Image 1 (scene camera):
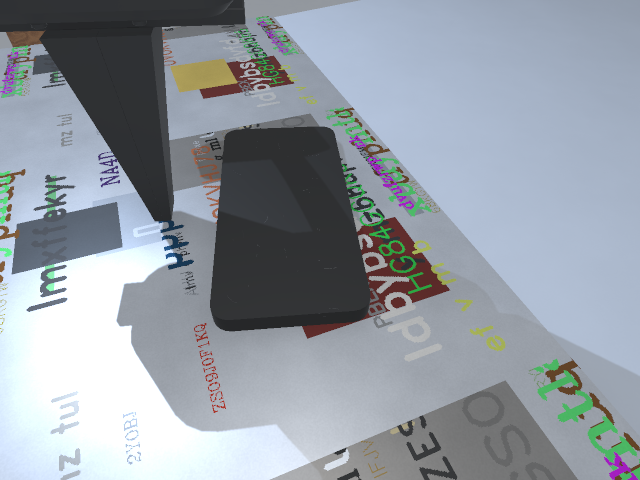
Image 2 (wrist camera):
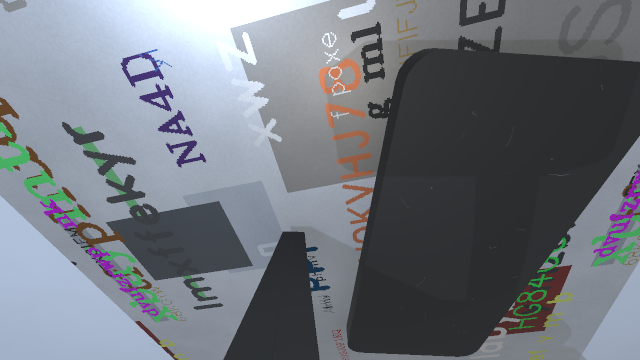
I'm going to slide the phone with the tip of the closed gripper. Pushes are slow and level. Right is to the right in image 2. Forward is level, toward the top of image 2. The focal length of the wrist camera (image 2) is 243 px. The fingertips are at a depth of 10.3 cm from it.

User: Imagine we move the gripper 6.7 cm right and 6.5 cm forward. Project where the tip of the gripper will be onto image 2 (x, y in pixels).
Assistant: [519, 79]

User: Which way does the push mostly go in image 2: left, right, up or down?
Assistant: right

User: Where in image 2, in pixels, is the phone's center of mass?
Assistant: [449, 253]

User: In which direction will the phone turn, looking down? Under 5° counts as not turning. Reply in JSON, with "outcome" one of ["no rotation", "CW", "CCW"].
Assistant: {"outcome": "CW"}
